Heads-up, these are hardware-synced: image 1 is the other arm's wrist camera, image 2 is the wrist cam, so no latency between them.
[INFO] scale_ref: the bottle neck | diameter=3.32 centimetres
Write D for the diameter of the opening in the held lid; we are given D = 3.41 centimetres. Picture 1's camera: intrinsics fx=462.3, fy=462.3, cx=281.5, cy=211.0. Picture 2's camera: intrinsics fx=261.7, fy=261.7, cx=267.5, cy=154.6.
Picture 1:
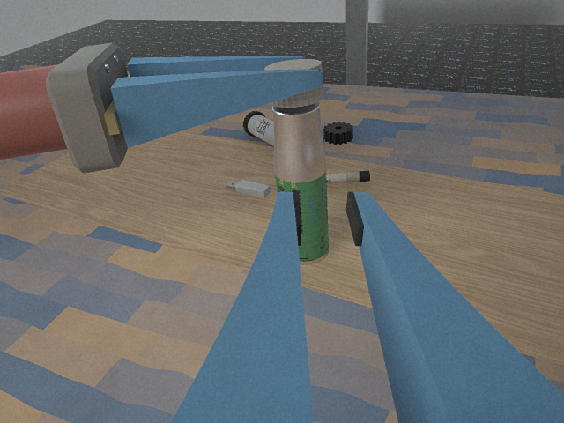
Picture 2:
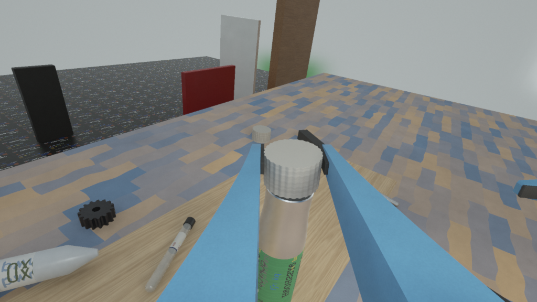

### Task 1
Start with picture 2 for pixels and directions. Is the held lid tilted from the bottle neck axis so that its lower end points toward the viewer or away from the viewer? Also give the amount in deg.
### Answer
away, 2°

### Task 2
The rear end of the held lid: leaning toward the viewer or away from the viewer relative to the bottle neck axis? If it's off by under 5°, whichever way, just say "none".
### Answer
none

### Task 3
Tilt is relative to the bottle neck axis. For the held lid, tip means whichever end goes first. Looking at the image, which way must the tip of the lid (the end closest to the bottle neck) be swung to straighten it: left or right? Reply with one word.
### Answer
left

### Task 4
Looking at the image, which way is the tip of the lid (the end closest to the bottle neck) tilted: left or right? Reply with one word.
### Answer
right
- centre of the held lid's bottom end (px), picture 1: (296, 99)
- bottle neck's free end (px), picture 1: (295, 105)
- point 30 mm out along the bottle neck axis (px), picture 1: (292, 61)
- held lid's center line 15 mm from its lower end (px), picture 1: (294, 77)
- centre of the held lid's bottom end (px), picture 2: (291, 181)
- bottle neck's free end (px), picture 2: (290, 186)
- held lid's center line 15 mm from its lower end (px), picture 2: (292, 162)
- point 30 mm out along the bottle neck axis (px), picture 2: (297, 148)
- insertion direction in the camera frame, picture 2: [-0.11, 0.87, 0.48]
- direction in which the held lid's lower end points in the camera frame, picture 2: [-0.01, 0.87, 0.50]
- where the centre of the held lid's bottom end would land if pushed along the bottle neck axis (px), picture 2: (290, 186)
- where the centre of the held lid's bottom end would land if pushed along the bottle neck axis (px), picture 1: (296, 105)
